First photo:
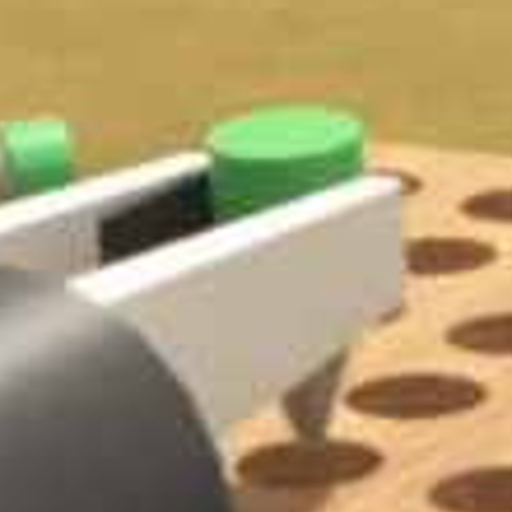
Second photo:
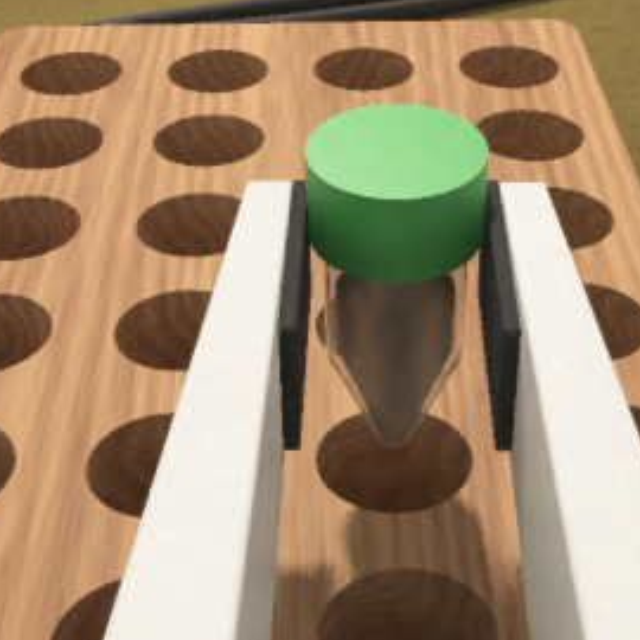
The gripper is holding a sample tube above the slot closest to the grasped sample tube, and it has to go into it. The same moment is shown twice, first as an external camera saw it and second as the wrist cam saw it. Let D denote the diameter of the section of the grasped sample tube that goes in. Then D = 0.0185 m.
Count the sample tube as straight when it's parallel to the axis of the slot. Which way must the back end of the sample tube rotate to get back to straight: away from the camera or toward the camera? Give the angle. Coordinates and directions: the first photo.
Away from the camera, 2°

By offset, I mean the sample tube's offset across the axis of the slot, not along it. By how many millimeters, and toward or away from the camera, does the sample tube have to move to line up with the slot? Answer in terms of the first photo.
1.0 mm toward the camera.

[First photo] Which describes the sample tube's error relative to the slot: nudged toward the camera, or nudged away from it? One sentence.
It's nudged away from the camera.

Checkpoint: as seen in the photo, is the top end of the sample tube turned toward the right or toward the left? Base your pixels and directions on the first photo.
left

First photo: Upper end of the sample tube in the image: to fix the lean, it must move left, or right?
right

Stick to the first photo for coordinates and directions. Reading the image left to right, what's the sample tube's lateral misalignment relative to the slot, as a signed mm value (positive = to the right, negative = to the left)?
+0.6 mm
